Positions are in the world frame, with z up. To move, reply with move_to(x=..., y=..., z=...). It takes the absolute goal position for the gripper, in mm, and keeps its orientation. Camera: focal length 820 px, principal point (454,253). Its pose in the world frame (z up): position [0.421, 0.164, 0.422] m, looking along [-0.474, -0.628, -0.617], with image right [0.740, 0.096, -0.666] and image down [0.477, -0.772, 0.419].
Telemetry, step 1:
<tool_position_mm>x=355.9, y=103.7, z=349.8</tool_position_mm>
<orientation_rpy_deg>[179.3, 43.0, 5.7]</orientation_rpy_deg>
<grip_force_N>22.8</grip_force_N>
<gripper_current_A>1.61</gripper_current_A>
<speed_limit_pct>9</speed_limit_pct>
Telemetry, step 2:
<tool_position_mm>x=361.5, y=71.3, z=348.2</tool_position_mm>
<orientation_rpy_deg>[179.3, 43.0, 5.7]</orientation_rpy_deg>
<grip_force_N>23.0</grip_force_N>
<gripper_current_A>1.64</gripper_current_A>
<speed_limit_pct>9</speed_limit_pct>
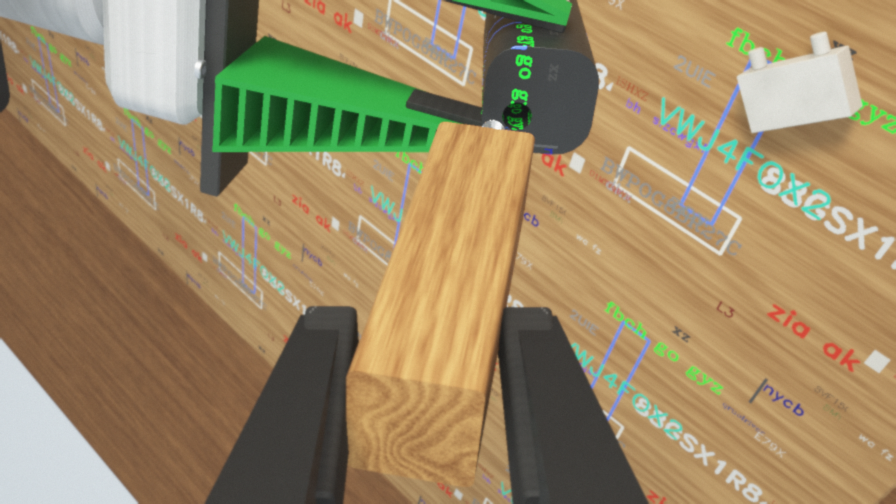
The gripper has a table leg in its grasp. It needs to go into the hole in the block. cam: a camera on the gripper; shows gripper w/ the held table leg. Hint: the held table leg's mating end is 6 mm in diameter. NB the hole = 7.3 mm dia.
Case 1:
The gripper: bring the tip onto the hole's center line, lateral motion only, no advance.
move_to(x=365.9, y=72.8, z=344.4)

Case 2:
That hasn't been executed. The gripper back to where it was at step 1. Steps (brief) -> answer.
Now at x=361.5, y=71.3, z=348.2
Move by x=-5.6, y=32.4, z=1.6
x: 361.5 - 5.6 = 355.9
y: 71.3 + 32.4 = 103.7
z: 348.2 + 1.6 = 349.8
Final answer: move_to(x=355.9, y=103.7, z=349.8)
